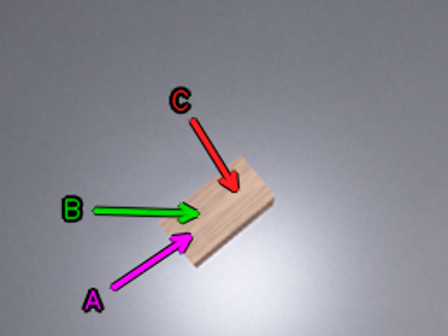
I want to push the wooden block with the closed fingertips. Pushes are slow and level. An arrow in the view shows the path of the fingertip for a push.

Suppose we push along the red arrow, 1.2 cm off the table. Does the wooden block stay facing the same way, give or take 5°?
No.

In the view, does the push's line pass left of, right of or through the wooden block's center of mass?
Right of it

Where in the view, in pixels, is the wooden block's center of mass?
(218, 213)

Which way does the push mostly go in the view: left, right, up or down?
down

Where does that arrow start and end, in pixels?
From (193, 121) to (235, 188)
